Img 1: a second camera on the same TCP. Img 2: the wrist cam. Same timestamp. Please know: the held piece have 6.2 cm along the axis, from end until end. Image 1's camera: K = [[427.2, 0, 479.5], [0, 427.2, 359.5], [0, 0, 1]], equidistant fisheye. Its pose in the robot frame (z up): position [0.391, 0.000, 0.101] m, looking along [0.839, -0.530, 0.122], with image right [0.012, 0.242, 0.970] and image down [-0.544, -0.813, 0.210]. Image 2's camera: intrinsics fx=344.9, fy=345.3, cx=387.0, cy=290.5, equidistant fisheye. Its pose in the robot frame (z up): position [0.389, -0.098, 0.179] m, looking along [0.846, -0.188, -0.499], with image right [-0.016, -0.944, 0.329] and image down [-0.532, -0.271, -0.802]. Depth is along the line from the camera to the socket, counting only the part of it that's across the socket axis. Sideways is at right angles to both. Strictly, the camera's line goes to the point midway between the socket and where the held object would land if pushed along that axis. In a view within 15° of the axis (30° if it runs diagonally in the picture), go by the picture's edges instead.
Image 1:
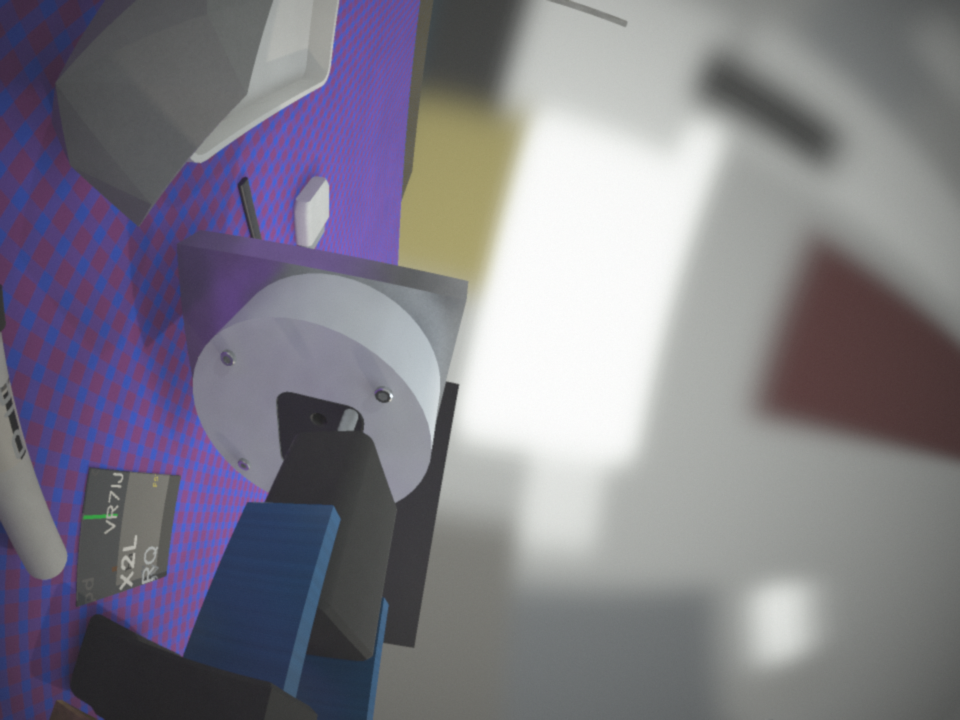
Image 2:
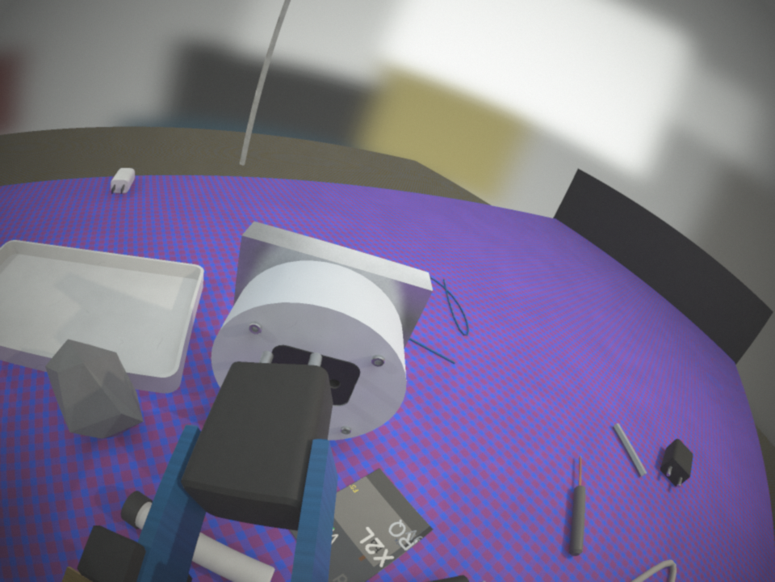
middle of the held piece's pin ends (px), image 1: x=359, y=438
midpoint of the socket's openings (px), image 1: x=318, y=440
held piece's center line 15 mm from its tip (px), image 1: x=348, y=474
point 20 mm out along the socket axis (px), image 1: x=300, y=486
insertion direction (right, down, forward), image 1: [0.01, -0.54, 0.84]
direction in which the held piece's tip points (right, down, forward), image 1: [0.01, -0.53, 0.85]
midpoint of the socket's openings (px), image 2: x=311, y=378
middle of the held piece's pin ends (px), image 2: x=291, y=355
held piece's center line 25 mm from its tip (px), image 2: x=275, y=406
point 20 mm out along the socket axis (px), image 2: x=304, y=416
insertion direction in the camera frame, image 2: [-0.02, -0.53, 0.85]
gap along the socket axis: 4 mm
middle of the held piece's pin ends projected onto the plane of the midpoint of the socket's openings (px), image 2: x=293, y=347
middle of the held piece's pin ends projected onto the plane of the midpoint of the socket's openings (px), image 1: x=362, y=429
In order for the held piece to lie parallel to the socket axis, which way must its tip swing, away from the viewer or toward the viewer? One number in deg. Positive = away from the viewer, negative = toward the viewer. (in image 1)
-1
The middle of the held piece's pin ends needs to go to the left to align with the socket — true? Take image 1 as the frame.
yes
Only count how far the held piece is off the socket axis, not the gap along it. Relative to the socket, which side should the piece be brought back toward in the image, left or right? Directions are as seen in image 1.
Left
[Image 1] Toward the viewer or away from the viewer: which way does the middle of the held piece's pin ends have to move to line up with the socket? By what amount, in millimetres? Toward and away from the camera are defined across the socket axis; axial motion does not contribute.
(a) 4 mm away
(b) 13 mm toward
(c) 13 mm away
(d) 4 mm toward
c
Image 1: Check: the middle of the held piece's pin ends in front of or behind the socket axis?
in front
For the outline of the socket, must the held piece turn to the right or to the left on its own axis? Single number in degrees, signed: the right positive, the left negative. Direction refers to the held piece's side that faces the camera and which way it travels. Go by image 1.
19
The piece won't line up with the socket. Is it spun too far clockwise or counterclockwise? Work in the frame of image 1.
It's spun 19° too far counterclockwise.
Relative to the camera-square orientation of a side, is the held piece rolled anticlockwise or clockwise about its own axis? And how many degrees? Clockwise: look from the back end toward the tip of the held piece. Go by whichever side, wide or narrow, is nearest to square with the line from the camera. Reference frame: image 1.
29° anticlockwise
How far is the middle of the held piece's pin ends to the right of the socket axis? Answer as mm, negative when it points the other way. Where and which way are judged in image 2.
-10
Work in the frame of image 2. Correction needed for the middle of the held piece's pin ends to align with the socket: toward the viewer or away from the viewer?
away
